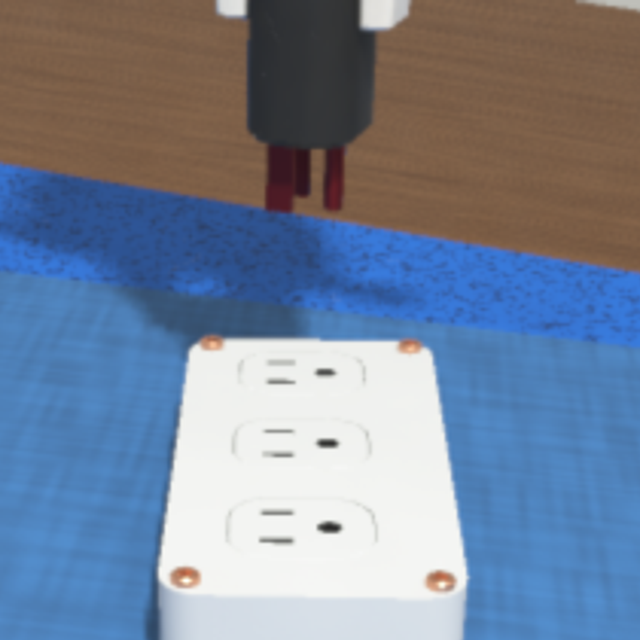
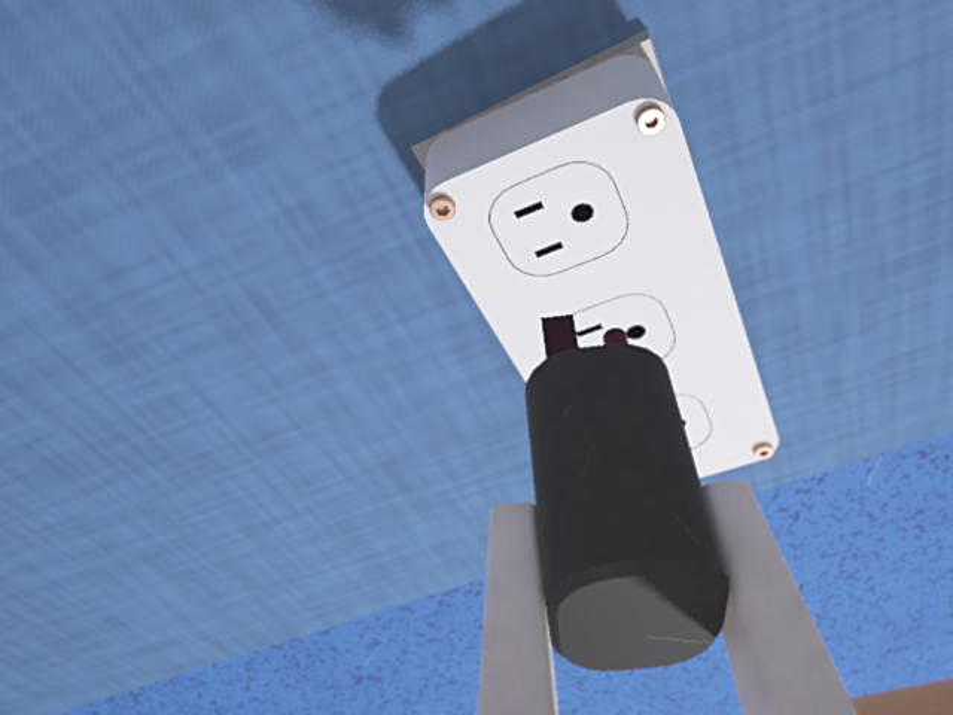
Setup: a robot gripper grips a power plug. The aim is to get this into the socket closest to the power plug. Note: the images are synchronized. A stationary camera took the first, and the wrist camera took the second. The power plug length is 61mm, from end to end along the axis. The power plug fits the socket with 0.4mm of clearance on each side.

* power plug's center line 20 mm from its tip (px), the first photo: x=310, y=118
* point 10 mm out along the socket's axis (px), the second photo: x=563, y=247
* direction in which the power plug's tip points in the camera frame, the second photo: [-0.04, -0.70, 0.72]
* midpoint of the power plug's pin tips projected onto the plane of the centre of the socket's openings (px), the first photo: x=305, y=372
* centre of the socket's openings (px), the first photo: x=301, y=372
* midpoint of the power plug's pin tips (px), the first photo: x=309, y=206
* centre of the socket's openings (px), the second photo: x=559, y=222
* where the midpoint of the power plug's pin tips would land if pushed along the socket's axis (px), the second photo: x=562, y=221
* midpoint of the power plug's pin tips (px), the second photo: x=584, y=338
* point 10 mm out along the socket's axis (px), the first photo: x=302, y=333
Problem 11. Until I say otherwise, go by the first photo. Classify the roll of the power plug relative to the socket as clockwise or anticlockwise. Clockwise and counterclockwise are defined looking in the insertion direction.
clockwise
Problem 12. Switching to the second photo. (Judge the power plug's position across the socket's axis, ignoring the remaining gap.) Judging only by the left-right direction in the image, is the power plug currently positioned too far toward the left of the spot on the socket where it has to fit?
No
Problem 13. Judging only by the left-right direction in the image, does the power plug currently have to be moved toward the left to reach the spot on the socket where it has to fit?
Yes
